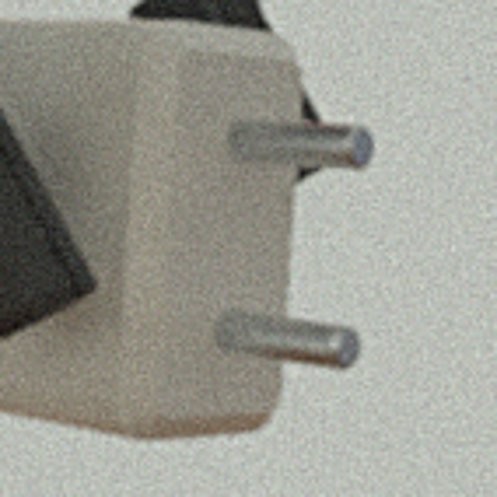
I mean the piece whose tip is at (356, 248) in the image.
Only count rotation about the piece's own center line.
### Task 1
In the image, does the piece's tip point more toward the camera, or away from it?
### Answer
toward
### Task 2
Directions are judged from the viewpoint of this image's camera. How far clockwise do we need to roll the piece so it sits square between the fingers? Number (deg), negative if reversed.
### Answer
-22
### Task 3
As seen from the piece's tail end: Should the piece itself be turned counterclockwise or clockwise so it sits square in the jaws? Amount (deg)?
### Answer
clockwise, 22°
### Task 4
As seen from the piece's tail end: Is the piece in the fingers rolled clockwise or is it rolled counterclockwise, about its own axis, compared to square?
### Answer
counterclockwise
